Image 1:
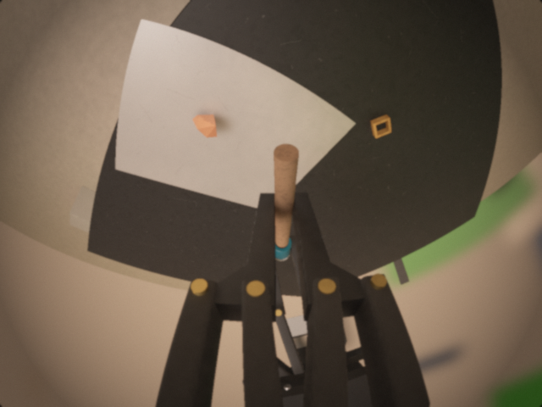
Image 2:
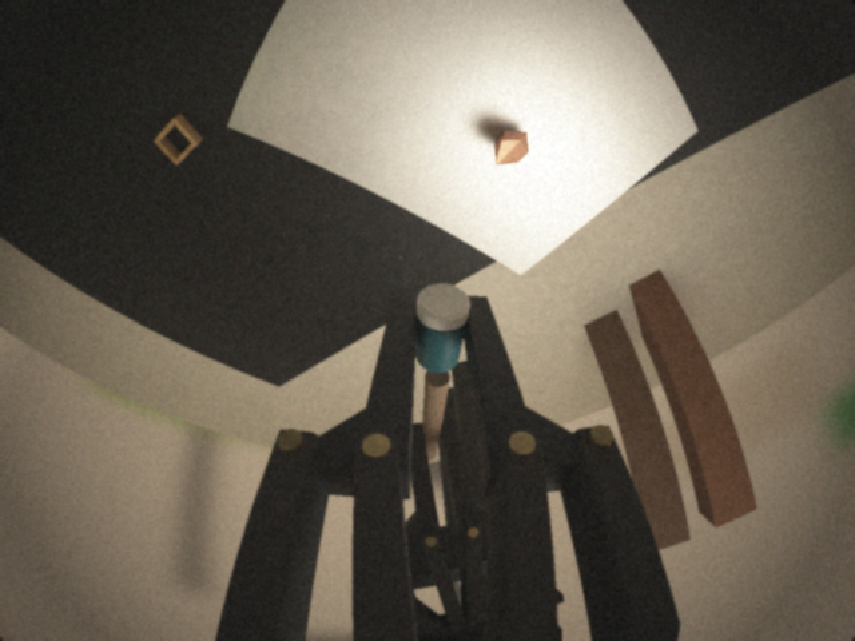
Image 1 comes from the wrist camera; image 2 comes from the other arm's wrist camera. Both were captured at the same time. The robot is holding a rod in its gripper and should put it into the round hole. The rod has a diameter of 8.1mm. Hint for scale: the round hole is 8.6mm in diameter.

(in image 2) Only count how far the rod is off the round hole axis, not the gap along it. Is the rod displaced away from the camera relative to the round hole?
No
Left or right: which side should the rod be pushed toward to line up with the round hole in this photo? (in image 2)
left
